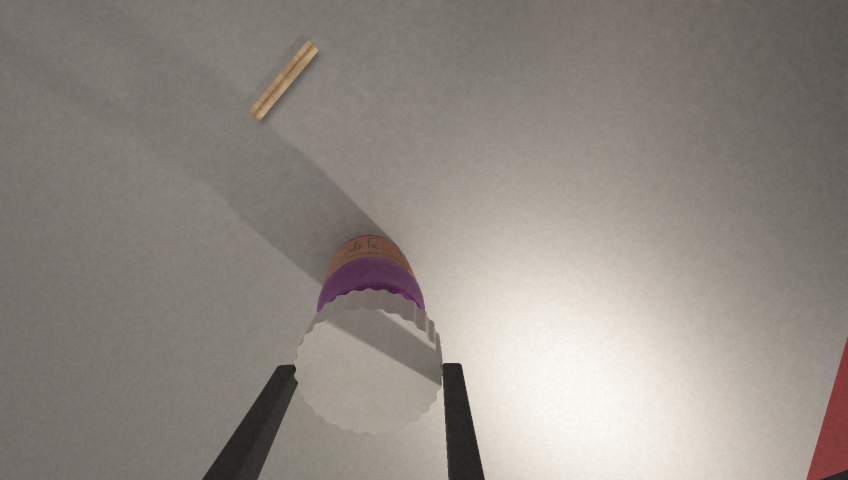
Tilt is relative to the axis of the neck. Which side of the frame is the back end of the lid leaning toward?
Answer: Left
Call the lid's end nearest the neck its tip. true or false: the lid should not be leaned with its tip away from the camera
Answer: false
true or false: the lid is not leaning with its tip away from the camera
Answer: true
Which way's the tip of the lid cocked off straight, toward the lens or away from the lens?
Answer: Toward
